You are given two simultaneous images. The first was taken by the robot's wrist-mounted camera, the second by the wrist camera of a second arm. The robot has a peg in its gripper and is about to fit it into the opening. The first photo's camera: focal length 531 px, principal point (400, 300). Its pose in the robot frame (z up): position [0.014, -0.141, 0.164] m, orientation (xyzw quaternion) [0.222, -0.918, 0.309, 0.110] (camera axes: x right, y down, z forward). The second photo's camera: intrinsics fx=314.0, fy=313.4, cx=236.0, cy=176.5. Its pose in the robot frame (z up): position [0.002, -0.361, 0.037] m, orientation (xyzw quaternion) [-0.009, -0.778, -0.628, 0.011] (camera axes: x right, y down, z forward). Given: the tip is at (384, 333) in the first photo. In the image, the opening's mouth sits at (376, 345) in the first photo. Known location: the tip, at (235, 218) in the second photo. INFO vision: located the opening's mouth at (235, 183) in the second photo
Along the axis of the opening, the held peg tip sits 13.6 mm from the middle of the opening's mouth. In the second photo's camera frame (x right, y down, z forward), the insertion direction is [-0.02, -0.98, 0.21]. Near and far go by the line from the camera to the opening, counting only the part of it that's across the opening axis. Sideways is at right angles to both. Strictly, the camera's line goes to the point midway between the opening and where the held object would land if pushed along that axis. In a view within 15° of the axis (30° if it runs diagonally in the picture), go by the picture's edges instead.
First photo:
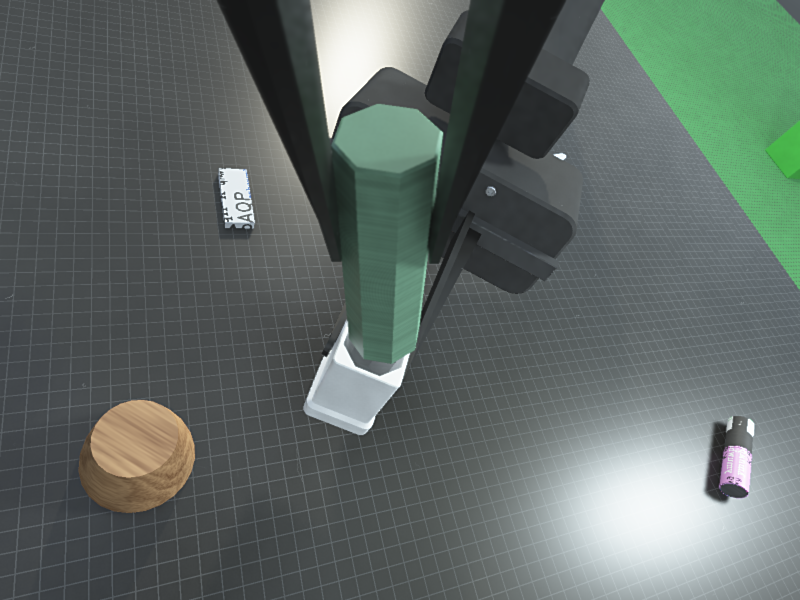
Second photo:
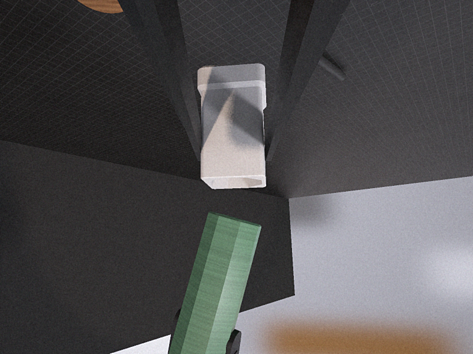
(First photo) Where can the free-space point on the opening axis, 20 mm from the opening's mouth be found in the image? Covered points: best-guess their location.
(395, 315)

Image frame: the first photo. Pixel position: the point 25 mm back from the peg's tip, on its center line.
(385, 286)

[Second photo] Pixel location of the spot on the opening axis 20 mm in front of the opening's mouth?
(236, 234)

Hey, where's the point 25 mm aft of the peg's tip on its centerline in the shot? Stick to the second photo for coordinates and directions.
(218, 280)

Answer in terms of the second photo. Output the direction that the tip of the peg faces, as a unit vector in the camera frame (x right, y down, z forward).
[0.26, -0.96, 0.11]

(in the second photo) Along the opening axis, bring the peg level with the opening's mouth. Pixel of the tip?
(235, 184)

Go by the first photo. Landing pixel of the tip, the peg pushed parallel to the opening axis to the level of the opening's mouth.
(371, 352)

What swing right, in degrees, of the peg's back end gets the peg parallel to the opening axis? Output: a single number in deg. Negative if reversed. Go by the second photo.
16

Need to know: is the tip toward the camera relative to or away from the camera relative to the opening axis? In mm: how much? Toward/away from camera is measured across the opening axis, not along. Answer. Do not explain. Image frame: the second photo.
3.4 mm away

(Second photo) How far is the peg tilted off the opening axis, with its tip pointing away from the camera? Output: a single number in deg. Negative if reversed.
-6

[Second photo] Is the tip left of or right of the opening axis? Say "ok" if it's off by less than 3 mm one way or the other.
ok
